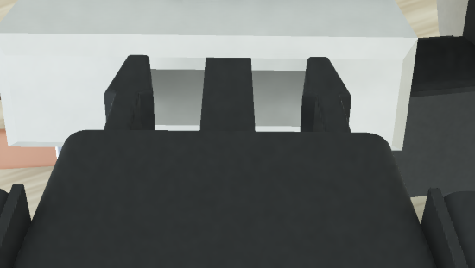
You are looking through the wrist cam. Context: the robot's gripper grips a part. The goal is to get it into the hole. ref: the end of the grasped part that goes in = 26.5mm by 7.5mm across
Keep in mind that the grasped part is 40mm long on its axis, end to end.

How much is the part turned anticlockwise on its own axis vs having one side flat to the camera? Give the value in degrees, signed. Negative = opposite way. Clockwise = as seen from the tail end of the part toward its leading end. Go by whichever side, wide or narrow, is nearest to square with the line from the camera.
0
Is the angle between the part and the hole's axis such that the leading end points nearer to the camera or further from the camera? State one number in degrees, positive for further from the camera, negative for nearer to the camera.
0
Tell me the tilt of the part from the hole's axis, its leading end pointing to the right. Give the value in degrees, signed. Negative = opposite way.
0
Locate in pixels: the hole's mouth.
(228, 98)
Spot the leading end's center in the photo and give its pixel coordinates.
(228, 84)
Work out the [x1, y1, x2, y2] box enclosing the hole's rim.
[118, 68, 338, 126]
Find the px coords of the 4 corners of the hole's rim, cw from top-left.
(118, 68), (338, 71), (333, 126), (122, 124)
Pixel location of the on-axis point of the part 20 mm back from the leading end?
(227, 182)
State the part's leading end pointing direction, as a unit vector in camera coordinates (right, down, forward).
[0.00, -0.43, 0.90]
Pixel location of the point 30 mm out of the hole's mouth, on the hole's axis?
(226, 264)
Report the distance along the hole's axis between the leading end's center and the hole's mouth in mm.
2.7 mm
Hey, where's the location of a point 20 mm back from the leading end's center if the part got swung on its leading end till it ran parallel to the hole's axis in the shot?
(227, 182)
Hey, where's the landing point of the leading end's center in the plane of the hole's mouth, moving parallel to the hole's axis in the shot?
(228, 74)
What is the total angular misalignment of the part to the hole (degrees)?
0
